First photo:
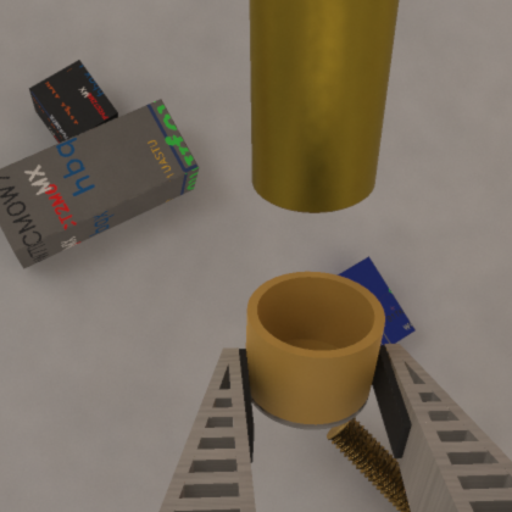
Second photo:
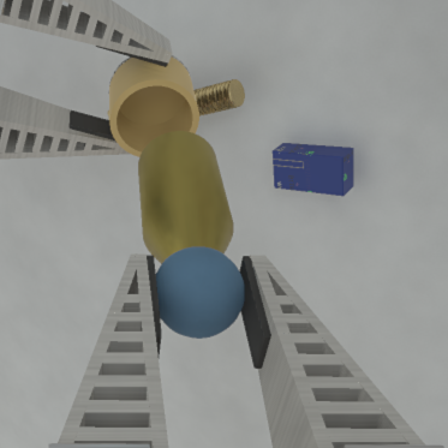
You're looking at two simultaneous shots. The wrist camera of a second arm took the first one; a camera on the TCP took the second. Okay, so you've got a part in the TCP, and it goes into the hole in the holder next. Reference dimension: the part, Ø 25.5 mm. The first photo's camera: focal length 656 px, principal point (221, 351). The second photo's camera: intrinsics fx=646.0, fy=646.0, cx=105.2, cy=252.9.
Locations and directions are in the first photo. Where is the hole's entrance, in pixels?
(315, 311)

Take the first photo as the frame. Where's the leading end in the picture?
(312, 181)

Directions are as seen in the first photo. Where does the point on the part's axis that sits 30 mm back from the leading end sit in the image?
(321, 29)

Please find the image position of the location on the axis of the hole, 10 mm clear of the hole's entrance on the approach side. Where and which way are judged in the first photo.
(319, 276)

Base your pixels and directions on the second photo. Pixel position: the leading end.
(177, 165)

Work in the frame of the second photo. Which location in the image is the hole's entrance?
(154, 121)

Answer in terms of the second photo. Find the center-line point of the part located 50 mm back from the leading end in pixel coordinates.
(193, 262)

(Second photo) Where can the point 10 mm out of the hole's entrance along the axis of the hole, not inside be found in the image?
(156, 135)

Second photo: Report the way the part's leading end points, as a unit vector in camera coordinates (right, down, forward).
[0.00, -0.62, 0.79]

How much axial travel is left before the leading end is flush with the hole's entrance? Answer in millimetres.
31 mm

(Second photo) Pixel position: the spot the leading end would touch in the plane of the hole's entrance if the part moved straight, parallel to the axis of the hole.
(168, 117)

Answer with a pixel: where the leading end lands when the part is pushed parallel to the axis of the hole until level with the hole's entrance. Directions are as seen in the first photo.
(300, 300)

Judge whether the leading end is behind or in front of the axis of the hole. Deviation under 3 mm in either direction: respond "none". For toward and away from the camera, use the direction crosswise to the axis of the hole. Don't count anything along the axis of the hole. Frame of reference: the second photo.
none

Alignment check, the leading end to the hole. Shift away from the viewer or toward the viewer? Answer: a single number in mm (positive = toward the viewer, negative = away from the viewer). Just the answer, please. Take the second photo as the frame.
-1

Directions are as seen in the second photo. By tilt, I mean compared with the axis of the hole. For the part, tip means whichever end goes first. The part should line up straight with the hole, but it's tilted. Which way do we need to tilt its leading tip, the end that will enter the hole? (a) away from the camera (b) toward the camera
b

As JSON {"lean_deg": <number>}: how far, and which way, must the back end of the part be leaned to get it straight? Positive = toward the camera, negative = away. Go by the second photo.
{"lean_deg": -3}

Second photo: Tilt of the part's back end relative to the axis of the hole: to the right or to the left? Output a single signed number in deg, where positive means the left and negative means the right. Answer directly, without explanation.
0

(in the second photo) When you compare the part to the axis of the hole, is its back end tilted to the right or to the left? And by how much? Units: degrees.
0°

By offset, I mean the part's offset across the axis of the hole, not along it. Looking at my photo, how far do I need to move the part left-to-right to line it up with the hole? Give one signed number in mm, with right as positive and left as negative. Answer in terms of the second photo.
-5 mm

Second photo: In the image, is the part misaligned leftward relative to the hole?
No

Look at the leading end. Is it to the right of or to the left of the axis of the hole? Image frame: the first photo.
left

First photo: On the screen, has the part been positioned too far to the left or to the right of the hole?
It has been positioned too far to the left.
